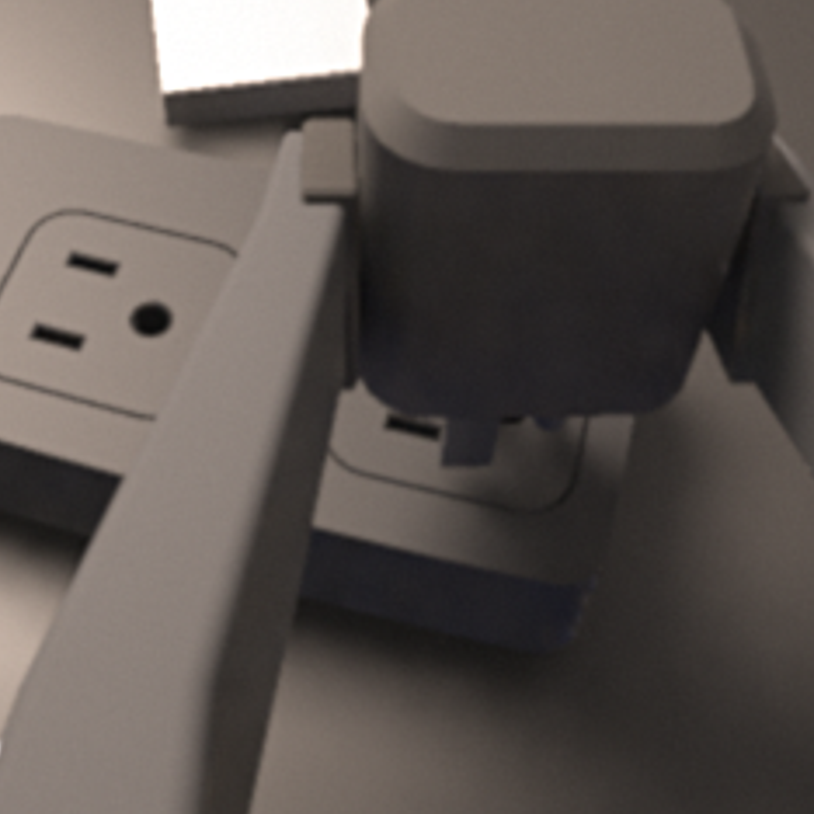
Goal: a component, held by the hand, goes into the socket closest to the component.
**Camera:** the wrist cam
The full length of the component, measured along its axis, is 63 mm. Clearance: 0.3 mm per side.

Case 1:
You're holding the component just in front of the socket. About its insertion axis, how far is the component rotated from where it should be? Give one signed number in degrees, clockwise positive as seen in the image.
-16°

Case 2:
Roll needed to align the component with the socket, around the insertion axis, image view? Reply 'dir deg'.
cw 16

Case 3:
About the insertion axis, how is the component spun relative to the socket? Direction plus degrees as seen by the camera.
CCW 16°

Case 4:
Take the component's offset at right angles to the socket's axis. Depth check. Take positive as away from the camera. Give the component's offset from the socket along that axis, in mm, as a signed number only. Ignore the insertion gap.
-4

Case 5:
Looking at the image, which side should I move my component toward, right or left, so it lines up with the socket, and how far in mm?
Left, 5 mm

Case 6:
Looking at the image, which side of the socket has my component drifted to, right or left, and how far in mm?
Right, 5 mm
